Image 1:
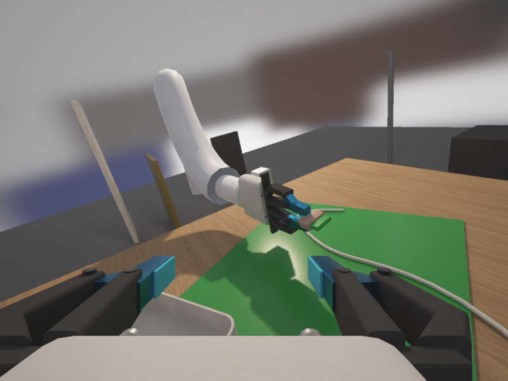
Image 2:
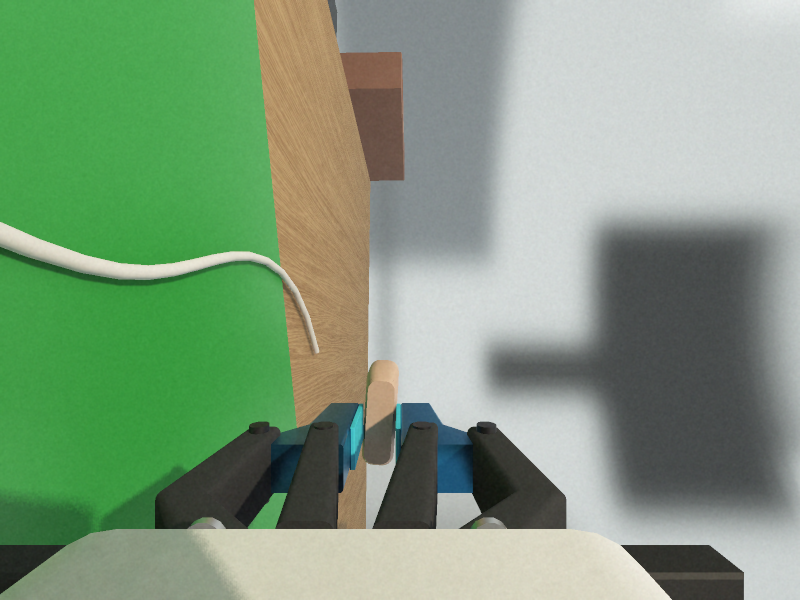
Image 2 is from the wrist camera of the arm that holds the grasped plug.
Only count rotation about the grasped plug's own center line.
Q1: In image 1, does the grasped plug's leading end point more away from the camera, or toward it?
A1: Toward
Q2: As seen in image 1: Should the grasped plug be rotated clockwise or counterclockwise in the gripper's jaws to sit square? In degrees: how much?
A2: 4 degrees clockwise
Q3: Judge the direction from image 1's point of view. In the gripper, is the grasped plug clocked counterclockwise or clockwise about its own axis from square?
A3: Counterclockwise
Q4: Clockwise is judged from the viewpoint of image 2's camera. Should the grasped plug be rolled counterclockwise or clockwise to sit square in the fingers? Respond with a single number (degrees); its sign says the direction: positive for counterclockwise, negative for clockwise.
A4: 4
